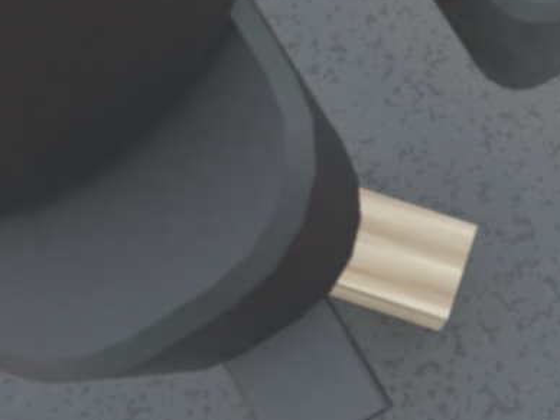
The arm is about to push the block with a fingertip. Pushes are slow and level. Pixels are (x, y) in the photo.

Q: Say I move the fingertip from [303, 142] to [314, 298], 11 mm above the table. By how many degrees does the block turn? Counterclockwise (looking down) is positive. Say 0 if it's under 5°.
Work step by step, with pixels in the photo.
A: In the photo, it goes mostly down.
The center of mass is at [385, 258]. Projected to the push's height, it's at [385, 263].
The push's line passes left of the center of mass.
Pushing down, left of the center of mass, turns it counterclockwise.
Answer: 20
